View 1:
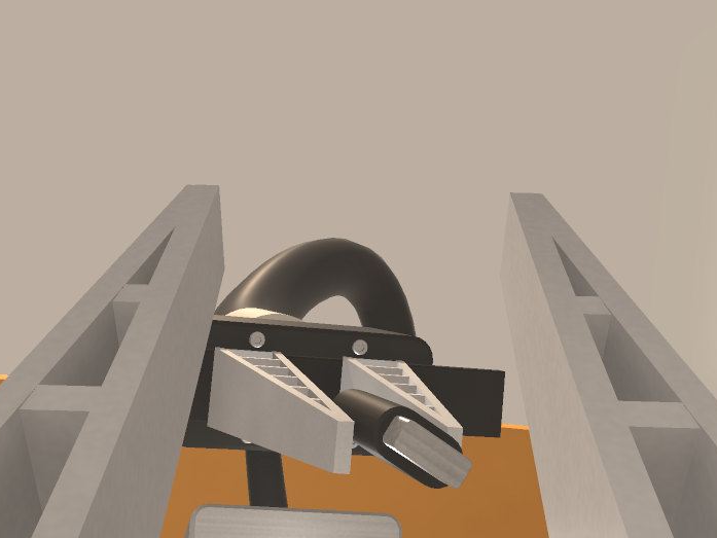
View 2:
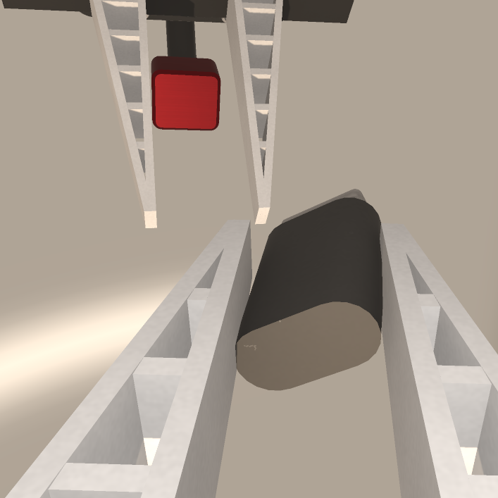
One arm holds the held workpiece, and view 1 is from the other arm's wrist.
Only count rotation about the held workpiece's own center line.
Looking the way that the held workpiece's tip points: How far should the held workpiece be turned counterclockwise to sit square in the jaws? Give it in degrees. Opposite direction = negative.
-29.0
